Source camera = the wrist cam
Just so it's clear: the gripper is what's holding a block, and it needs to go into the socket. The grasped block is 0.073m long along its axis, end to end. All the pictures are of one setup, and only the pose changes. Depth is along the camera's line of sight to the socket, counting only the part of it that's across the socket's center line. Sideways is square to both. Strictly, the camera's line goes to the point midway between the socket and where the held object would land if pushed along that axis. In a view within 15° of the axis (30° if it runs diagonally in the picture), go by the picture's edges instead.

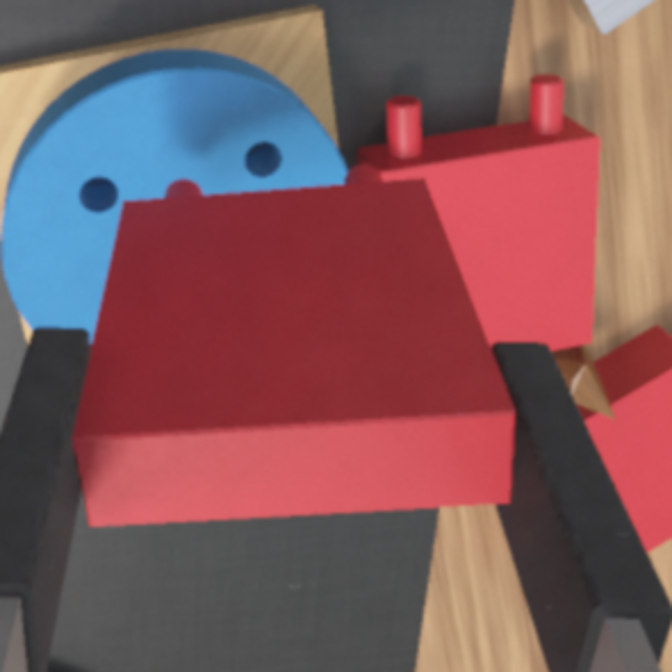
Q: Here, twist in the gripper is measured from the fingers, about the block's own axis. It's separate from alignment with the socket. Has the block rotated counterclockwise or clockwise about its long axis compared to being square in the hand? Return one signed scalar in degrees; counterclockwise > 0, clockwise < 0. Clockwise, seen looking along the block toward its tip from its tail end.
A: 7
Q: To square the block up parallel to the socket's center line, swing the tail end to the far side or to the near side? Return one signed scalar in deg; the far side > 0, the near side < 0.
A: -1
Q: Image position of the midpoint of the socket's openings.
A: (181, 177)

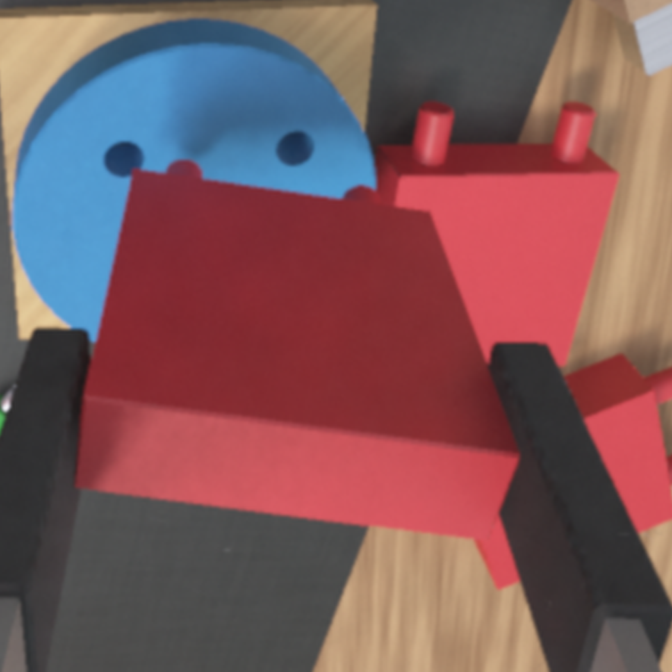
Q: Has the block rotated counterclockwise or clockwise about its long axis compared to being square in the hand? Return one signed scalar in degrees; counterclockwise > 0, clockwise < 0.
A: -8
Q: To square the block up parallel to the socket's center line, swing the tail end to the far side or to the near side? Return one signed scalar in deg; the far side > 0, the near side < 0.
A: 4
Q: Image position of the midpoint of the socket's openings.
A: (211, 154)

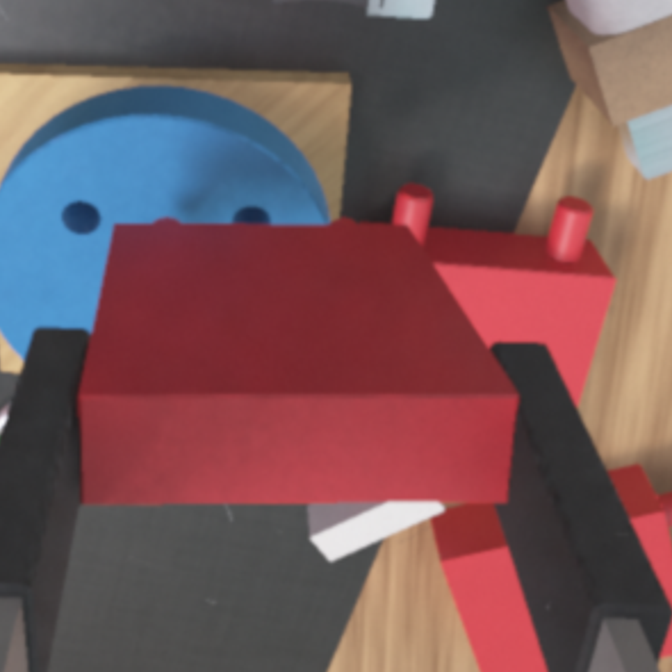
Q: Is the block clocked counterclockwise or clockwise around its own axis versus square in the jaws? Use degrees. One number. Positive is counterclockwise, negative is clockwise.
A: 0
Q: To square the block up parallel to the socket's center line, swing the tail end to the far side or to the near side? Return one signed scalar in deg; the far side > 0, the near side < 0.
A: 11
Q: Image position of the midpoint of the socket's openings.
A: (166, 220)

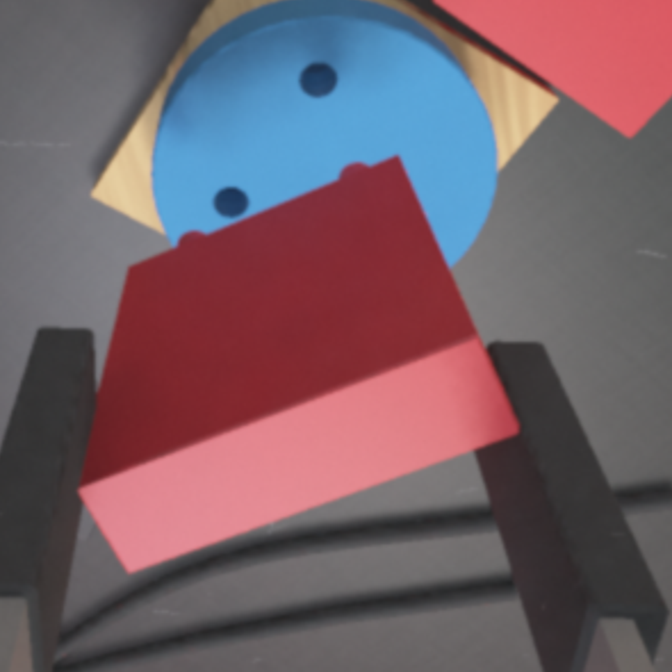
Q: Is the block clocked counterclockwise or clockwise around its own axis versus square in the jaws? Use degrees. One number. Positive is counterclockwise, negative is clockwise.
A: 27
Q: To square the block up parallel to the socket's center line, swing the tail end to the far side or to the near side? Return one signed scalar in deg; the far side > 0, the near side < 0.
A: 6
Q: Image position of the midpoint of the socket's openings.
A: (273, 143)

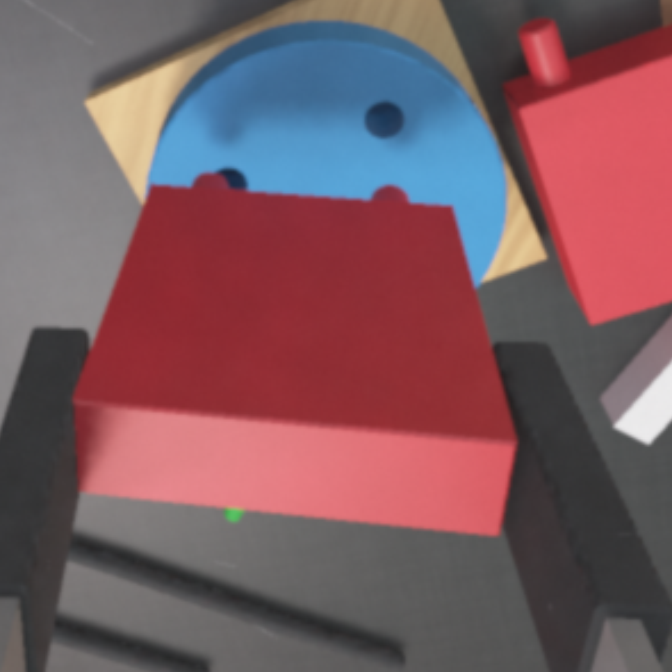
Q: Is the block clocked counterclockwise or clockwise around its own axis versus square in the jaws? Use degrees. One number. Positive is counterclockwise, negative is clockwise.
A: 0
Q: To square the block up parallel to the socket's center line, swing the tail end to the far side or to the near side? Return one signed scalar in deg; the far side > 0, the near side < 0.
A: -2
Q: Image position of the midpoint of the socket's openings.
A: (304, 153)

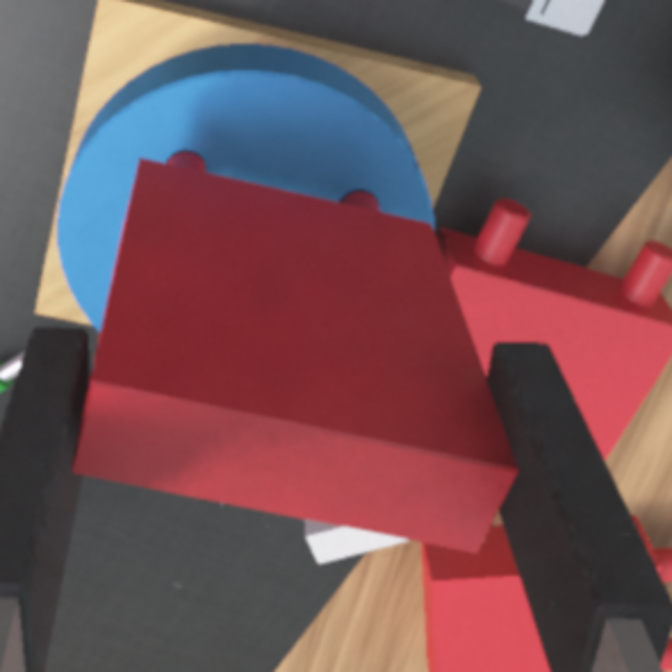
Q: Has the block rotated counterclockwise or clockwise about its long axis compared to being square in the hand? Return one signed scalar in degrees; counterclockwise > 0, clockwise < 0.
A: -13
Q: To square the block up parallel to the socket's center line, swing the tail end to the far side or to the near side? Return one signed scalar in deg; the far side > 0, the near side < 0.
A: 0
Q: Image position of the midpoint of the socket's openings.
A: (272, 187)

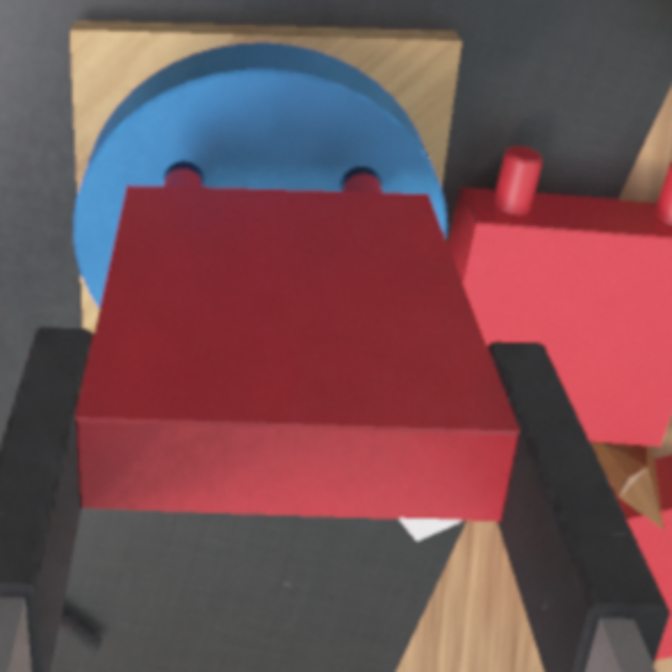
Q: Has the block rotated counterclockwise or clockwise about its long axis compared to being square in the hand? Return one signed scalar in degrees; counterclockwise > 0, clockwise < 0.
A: 0
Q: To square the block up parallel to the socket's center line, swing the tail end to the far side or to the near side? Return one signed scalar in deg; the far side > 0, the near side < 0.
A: 0
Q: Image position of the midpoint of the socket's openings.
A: (272, 181)

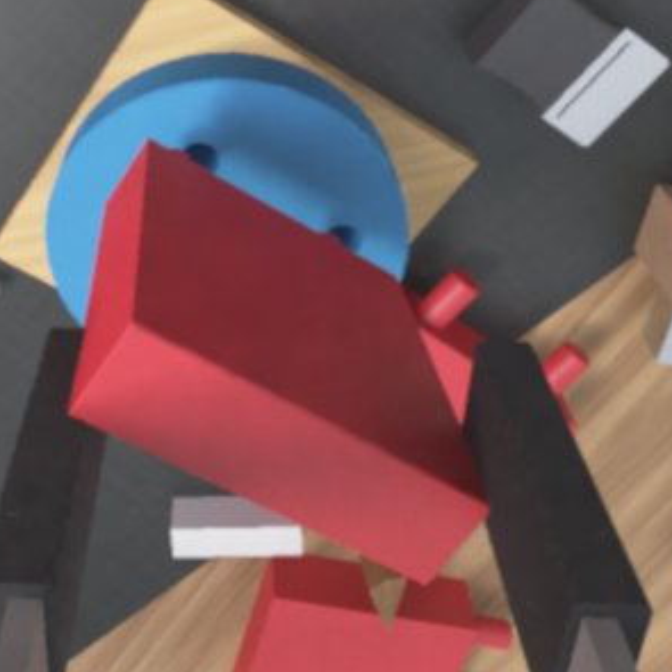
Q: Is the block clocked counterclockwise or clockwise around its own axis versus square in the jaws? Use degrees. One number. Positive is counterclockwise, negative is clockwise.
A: -31
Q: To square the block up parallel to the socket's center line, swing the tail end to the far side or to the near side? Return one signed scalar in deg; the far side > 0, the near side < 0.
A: 4
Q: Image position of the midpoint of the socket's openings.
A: (272, 202)
